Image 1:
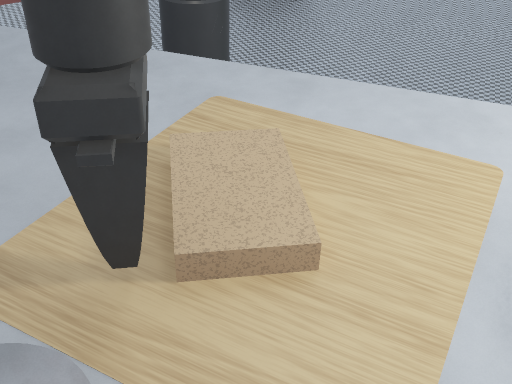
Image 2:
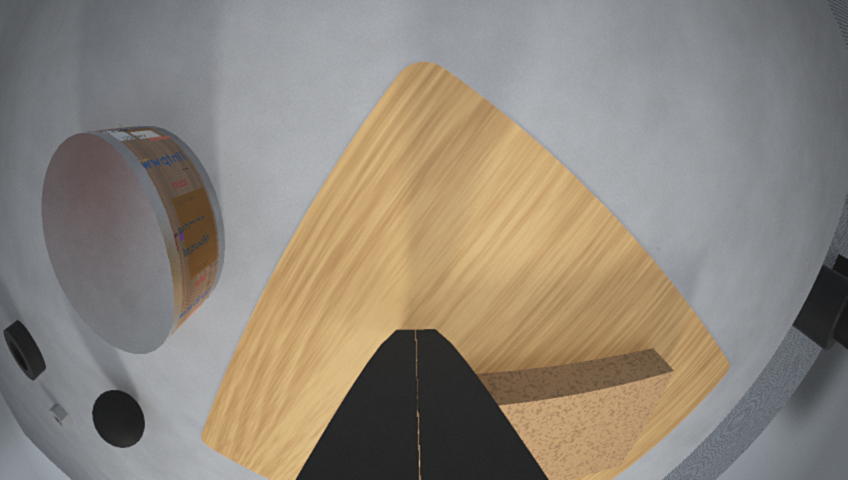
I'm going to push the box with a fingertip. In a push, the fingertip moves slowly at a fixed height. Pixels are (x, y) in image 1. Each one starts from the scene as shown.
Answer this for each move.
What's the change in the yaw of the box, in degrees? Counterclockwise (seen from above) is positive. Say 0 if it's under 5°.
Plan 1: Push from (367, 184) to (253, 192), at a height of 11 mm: 0
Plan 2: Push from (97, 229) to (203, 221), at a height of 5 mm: 7
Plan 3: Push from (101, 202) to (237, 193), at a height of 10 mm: 0
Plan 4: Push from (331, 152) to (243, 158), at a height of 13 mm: 21
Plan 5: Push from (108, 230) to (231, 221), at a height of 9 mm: 21
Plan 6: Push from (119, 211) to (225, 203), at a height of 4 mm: 0
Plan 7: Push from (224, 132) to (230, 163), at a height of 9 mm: 0
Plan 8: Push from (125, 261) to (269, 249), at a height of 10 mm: 35
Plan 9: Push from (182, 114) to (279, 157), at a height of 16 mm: -25
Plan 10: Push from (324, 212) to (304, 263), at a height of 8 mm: -11
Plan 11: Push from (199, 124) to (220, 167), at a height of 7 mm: 0
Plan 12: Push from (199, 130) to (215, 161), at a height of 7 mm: 0
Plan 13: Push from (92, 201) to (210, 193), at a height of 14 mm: 0
